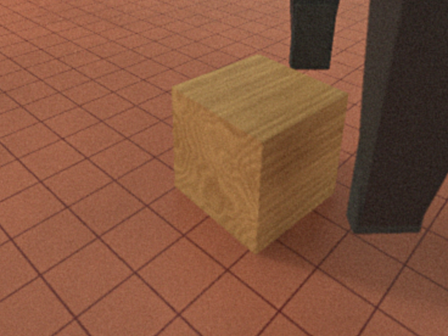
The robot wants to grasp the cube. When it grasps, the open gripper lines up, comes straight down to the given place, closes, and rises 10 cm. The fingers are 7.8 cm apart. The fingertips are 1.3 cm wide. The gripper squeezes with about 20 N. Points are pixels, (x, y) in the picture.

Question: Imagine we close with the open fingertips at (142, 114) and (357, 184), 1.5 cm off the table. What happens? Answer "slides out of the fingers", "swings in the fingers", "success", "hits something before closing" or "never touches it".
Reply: success
